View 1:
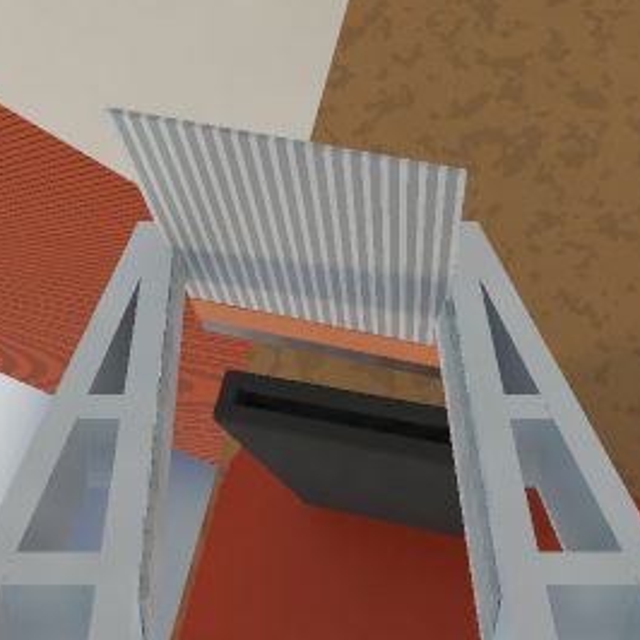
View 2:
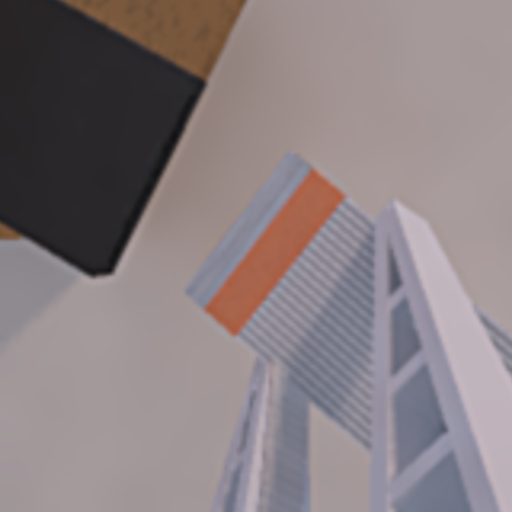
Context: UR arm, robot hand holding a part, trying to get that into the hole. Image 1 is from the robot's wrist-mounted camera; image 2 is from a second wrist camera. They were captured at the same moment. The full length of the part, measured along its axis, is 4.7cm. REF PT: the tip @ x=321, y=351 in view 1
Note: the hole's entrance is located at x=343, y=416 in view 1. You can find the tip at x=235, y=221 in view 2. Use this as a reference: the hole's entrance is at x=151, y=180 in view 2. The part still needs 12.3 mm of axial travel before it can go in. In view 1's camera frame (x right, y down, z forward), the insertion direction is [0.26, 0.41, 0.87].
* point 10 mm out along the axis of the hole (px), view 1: x=323, y=388
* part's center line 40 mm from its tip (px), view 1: x=289, y=186
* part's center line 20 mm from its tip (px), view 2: x=345, y=315
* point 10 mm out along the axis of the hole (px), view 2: x=212, y=216
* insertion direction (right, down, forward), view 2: [-0.85, -0.50, 0.15]
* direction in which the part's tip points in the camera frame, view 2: [-0.76, -0.64, 0.12]
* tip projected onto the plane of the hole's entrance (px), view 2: x=162, y=178
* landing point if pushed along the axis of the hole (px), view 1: x=347, y=387

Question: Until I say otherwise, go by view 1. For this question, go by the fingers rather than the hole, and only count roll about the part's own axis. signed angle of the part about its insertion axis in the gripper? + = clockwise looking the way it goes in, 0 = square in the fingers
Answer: +13.7°

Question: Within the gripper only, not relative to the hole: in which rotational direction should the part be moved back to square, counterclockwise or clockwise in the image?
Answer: Counterclockwise

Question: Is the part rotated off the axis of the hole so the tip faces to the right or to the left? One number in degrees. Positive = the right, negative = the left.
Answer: -10.0

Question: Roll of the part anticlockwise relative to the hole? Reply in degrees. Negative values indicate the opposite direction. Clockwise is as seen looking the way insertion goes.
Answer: 1.0

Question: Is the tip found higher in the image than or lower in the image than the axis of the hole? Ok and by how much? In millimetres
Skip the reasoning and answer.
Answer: higher, 3.3 mm

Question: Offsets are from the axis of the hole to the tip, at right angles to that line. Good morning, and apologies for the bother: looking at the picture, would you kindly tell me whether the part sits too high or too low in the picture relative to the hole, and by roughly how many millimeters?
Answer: Too high, by 3.3 mm

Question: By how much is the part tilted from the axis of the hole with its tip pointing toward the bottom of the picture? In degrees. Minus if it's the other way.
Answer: -2.7

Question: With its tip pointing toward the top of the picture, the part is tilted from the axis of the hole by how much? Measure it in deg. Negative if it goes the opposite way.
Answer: 2.7

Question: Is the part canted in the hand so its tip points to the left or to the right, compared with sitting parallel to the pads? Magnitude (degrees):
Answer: right, 5.3°
